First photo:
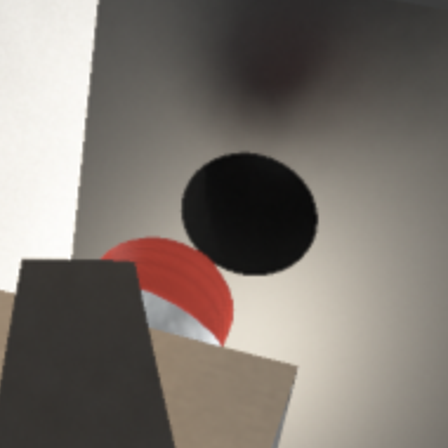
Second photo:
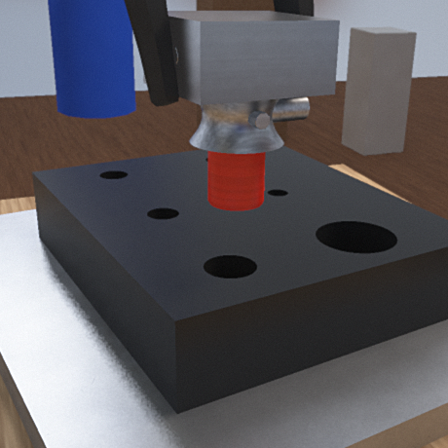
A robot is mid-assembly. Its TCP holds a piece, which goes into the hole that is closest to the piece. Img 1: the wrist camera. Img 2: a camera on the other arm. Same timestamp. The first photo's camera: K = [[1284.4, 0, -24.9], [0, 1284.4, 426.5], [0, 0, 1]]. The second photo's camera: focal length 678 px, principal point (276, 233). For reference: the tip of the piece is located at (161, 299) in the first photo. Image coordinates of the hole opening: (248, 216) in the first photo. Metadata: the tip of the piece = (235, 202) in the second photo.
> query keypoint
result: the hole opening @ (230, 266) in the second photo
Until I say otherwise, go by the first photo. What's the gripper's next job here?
Shift the piece 5 mm right. Then slide it straight in.
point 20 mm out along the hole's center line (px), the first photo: (209, 291)
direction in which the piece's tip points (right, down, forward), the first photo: [0.37, -0.60, 0.71]
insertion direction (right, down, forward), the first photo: [0.39, -0.59, 0.71]
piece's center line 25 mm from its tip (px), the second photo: (237, 126)
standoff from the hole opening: 25 mm
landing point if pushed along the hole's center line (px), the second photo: (234, 272)
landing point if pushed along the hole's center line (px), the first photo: (215, 202)
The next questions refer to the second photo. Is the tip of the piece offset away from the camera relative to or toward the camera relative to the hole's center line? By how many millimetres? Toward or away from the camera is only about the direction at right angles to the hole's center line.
4 mm toward
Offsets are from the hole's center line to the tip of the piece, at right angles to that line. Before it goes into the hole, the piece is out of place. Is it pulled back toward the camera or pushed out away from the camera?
Pulled back
